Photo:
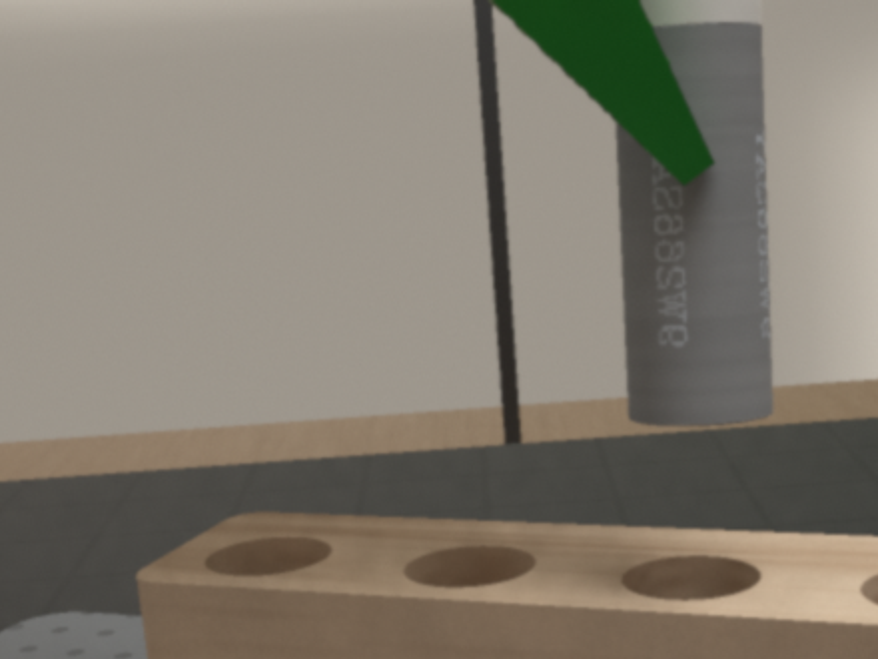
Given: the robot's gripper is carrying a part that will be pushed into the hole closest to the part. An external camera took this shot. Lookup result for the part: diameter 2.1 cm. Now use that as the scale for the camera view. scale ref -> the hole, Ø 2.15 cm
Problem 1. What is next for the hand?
Tilt the part's top 6° to the near side, pivoting on its bottom. Shift the part 2.4 mm left and 6.4 mm to the far side. Then push it straight in.
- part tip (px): [700, 417]
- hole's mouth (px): [690, 577]
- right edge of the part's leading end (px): [773, 414]
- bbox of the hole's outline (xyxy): [621, 555, 761, 600]
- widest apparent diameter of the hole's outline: 140 px
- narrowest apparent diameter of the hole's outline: 45 px
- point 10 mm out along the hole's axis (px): [688, 514]
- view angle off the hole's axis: 71°
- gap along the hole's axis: 26.6 mm
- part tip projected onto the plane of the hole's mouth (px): [707, 590]
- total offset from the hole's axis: 6.8 mm
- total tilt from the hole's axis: 6°
